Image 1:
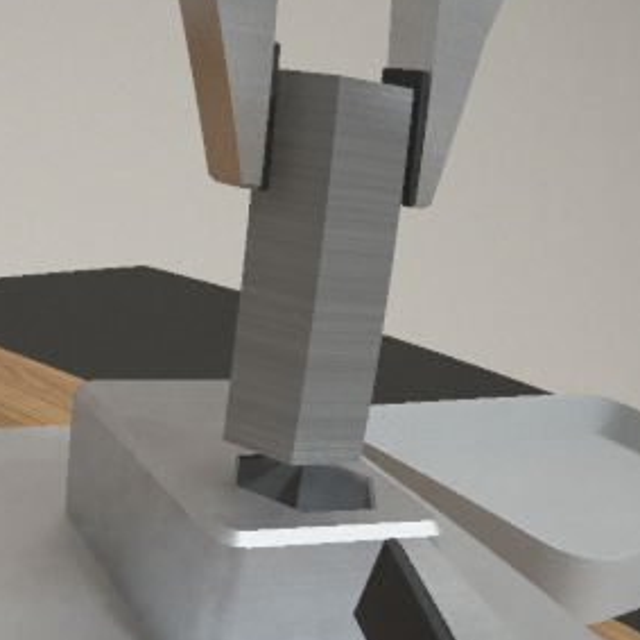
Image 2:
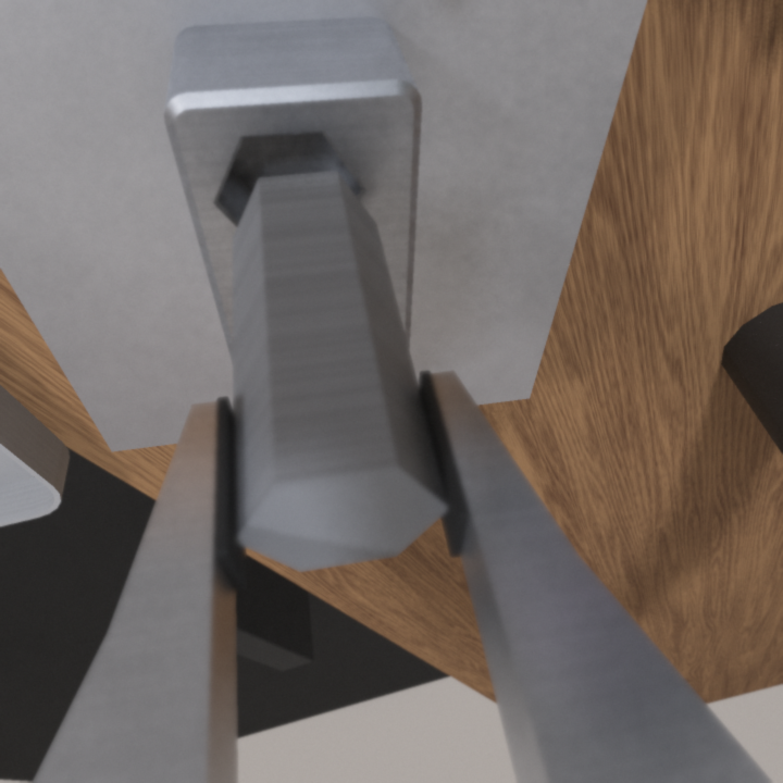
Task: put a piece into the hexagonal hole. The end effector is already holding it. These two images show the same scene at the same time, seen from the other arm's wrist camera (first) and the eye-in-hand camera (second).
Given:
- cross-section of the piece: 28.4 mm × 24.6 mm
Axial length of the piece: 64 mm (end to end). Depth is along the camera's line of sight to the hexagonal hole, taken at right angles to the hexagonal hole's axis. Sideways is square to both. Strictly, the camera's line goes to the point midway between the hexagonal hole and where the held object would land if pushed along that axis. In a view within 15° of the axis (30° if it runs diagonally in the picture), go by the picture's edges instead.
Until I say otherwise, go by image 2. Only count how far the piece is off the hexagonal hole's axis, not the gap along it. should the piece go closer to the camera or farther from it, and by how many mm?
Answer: closer to the camera, 3.5 mm
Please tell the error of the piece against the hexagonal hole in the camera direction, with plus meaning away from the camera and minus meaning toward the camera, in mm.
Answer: +3.5 mm
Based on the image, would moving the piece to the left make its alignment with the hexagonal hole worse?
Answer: No
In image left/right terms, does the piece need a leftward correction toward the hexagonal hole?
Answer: Yes
